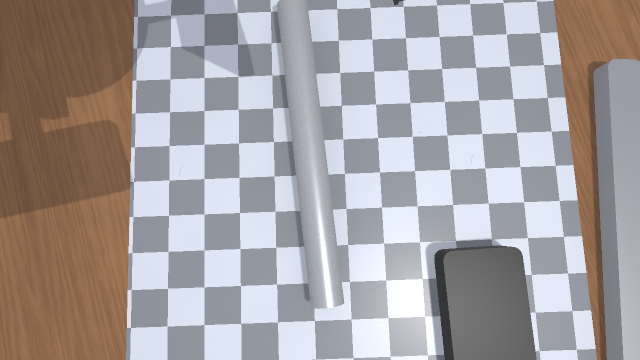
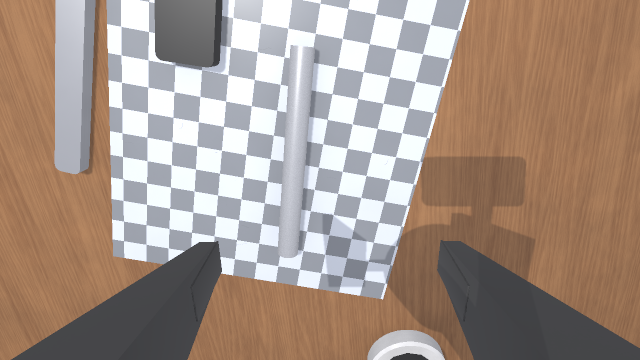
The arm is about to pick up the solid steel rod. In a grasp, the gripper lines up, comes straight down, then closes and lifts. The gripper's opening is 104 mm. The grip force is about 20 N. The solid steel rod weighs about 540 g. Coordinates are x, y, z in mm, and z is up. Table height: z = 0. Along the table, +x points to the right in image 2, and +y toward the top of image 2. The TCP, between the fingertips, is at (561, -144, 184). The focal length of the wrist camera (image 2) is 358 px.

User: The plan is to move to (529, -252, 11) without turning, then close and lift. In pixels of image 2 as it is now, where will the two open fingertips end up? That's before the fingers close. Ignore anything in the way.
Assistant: (246, 255) and (346, 255)

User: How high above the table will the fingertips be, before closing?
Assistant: 11 mm

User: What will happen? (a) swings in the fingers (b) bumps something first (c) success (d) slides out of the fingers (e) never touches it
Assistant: a
